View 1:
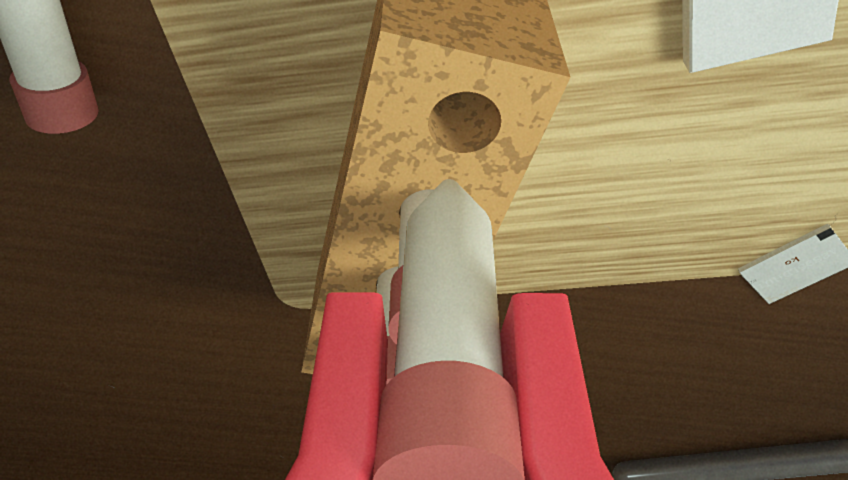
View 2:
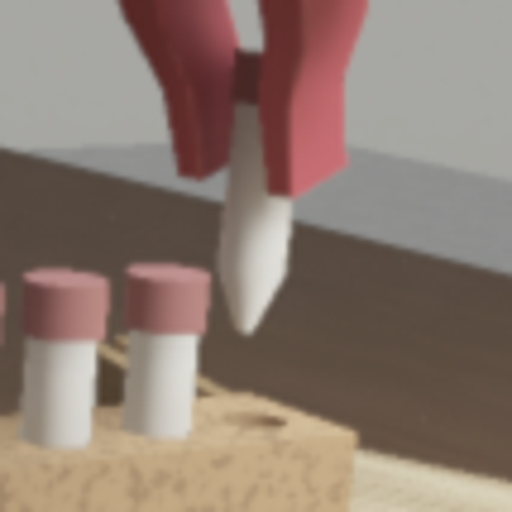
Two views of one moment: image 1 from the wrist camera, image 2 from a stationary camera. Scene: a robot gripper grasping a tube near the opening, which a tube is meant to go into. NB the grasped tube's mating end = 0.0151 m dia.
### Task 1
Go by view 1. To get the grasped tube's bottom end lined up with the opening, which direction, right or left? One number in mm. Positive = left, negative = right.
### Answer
-3.9
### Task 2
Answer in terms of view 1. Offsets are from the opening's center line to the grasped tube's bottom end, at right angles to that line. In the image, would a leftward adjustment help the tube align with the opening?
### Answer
No
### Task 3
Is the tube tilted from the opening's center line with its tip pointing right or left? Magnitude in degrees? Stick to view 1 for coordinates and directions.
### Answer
Right, 1°
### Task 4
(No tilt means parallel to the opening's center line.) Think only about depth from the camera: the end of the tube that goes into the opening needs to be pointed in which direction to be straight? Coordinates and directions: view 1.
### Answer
Toward the camera
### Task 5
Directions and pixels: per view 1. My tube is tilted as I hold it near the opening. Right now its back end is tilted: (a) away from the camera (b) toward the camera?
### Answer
b
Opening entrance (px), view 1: [464, 123]
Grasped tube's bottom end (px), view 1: [449, 187]
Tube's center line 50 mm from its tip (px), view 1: [448, 398]
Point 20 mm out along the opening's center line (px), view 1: [469, 183]
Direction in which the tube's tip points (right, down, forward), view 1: [0.03, -0.63, 0.78]
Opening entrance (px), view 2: [252, 420]
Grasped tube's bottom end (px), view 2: [243, 330]
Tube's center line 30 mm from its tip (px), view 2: [258, 198]
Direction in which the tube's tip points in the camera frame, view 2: [-0.11, 0.99, 0.04]
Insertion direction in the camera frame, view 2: [-0.08, 0.99, 0.13]
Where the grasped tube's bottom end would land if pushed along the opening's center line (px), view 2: [236, 417]
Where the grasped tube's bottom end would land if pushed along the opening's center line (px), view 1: [446, 127]
